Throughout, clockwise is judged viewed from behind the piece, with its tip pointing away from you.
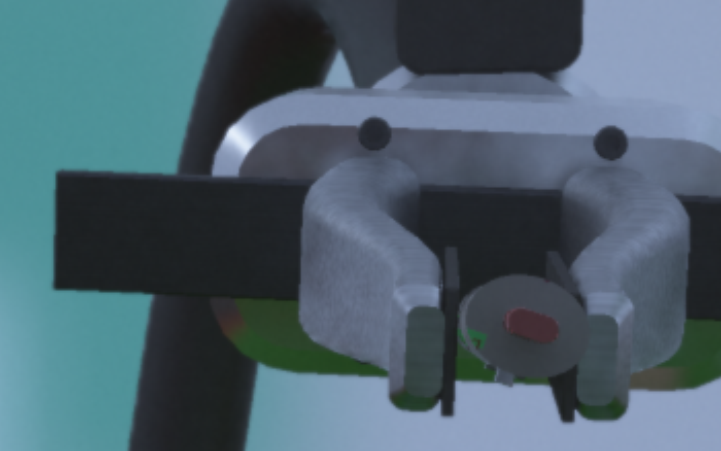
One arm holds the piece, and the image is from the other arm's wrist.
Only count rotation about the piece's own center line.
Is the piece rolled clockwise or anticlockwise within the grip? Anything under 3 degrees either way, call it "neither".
Anticlockwise
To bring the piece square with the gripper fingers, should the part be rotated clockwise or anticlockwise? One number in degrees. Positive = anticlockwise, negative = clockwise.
-16
